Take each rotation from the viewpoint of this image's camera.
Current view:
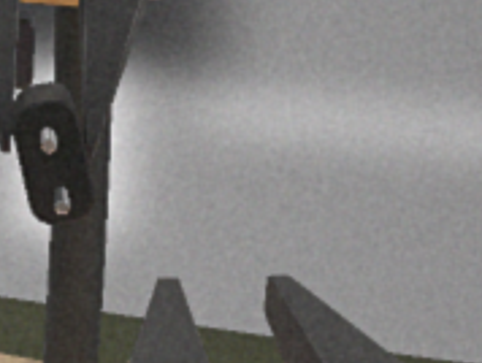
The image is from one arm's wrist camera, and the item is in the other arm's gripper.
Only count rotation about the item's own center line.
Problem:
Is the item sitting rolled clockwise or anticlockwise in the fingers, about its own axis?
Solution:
anticlockwise

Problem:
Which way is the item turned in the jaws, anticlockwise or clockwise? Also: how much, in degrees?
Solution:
16° anticlockwise
